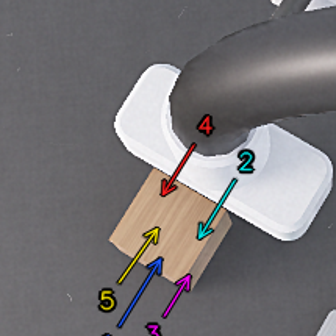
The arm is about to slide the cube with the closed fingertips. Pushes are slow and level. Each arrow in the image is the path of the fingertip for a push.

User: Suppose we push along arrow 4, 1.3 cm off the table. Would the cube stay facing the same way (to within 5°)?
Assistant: No
